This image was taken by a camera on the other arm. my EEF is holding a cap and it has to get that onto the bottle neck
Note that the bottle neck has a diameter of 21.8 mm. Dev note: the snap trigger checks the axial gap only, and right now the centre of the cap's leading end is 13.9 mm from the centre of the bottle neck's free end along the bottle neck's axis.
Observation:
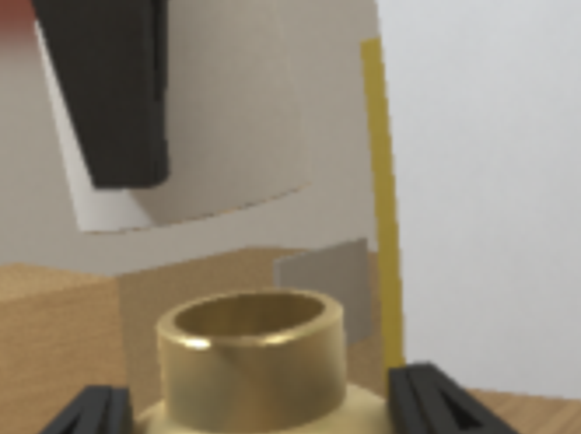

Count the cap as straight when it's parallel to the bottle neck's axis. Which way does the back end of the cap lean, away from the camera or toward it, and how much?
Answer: Away from the camera, 1.7 degrees.

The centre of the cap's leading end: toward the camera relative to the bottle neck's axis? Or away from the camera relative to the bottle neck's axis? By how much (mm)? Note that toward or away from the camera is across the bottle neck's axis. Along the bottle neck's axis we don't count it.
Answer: toward, 2.7 mm

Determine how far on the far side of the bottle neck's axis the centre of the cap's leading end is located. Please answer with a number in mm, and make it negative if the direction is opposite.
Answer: -2.7

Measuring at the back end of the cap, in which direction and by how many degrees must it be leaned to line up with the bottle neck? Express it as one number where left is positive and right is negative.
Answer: -6.3°

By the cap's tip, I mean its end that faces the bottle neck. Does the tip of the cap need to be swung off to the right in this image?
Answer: No.

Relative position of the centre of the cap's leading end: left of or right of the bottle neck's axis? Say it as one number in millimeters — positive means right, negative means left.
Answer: -4.7

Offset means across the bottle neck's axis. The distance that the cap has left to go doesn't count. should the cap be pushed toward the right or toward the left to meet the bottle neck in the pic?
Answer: toward the right

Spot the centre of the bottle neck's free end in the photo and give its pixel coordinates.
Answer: (248, 313)

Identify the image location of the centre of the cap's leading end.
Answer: (196, 204)

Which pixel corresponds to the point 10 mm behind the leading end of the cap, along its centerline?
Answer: (177, 116)

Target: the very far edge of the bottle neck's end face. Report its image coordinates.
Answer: (244, 291)

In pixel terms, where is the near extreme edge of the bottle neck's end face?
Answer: (253, 340)

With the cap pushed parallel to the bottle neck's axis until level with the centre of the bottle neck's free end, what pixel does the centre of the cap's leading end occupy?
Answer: (208, 323)
